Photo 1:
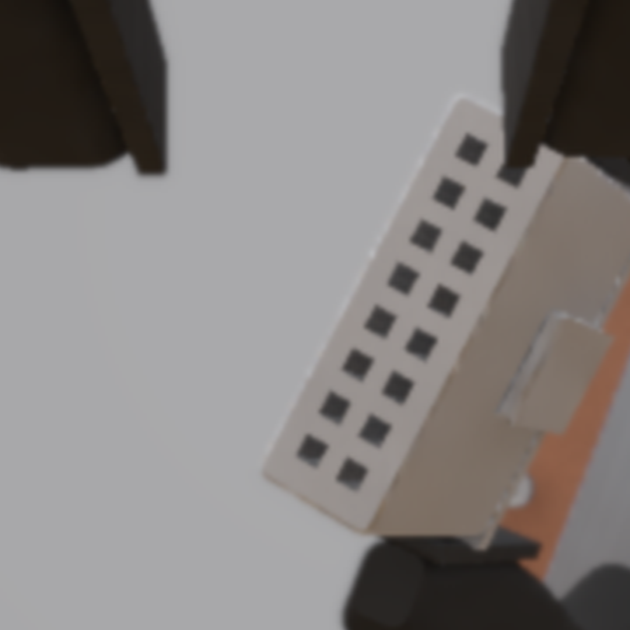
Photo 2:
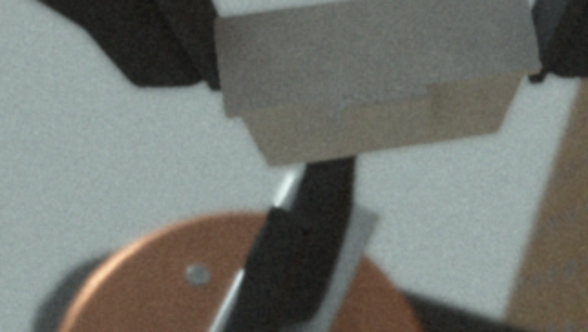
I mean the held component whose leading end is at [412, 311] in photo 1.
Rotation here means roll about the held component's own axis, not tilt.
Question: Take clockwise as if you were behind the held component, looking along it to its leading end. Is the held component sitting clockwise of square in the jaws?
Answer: No

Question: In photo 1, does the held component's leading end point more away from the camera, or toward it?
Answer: Toward

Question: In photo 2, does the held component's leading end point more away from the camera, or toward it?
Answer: Away
